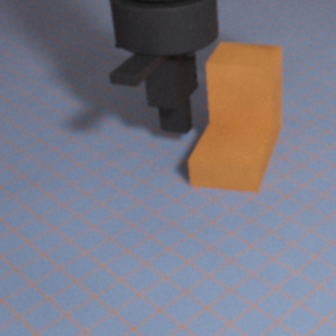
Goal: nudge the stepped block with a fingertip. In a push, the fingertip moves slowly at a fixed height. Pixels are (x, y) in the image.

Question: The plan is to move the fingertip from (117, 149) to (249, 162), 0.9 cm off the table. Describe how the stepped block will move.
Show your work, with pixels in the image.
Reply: In the image, it goes mostly right.
The center of mass is at (242, 113). Projected to the push's height, it's at (243, 132).
The push's line passes below the center of mass.
Pushing right, below the center of mass, turns it counterclockwise.
Answer: It slides, and turns counterclockwise by about 40° (seen from above).
